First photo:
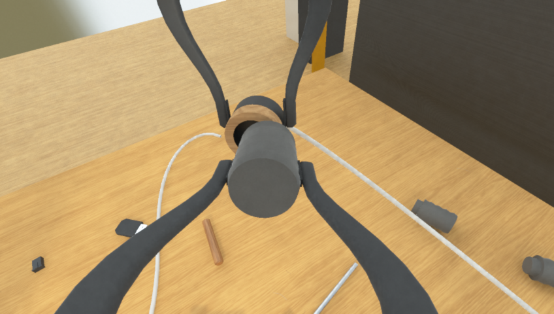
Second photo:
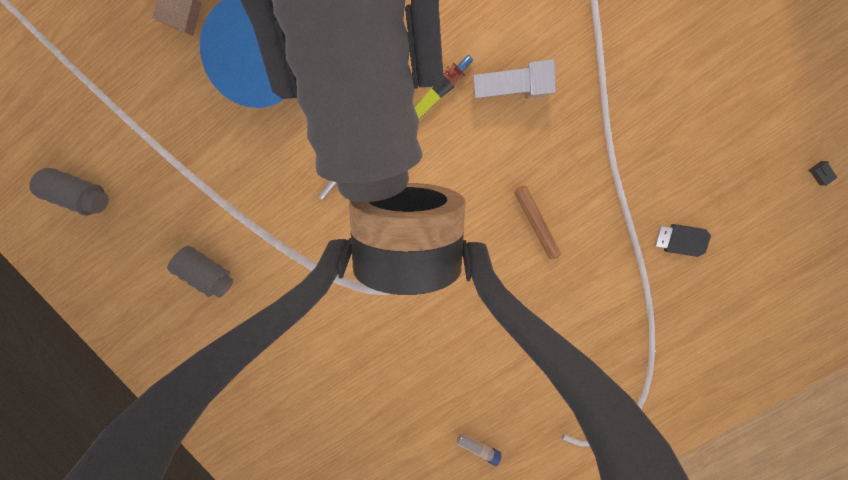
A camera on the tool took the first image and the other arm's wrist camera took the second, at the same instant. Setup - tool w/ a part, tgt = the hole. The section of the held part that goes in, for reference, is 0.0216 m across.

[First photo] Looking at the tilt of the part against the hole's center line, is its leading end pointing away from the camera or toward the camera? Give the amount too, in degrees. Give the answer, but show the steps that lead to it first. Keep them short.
Leading end at (268, 141)
50 mm back along its center line: (263, 185)
If it were straight, that would be at (252, 201)
The difference has a component of 16.9 px toward the camera
At about 1.67 px/mm, that's 16.9 / 1.67 = 10.1 mm
Its tail end leans asin(10.1 / 50) = 12° that way, so its leading end points away from the camera
So: Away, 12°
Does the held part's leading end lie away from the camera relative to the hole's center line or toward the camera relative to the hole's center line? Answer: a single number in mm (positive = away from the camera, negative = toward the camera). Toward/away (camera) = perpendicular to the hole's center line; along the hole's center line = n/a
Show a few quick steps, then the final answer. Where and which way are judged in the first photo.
The first photo: leading end at (268, 141), hole at (253, 138)
The second photo: leading end at (374, 185), hole at (407, 198)
Let g be the gap along the axis, d the offset away from the first photo's camera, and s the offset to the right in the first photo
s ≈ 9.5 mm
In the first photo it looks -1.3 mm out along the axis: 0.55 g + 0.83 d - 0.04 s = -1.3
In the second photo it looks 3.8 mm out along the axis: 0.95 g + 0.28 d + 0.12 s = 3.8
Solving: g = 3.9 mm, d = -3.7 mm
So: -3.7
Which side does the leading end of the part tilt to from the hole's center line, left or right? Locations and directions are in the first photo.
Left
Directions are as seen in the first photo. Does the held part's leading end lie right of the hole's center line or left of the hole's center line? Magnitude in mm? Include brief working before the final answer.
Leading end at (268, 141), hole at (253, 138)
Gap along the axis ≈ 3.8 mm
Pushed straight in, it lands at (269, 138)
Its miss has a component of 15.7 px right
Scale that way ≈ 1.65 px/mm
Offset = 15.7 / 1.65 = 9.5 mm
So: Right, 9.5 mm
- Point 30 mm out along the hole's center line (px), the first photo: (242, 168)
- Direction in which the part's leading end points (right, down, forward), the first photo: [0.01, -0.43, 0.91]
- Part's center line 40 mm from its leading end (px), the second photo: (347, 41)
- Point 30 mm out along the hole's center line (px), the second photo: (407, 95)
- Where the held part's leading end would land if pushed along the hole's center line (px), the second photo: (374, 197)
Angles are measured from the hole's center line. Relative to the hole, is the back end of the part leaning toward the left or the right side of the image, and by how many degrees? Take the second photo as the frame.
Toward the left side, 7 degrees
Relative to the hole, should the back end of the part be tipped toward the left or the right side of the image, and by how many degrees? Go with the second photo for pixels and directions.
Toward the right side, 7 degrees
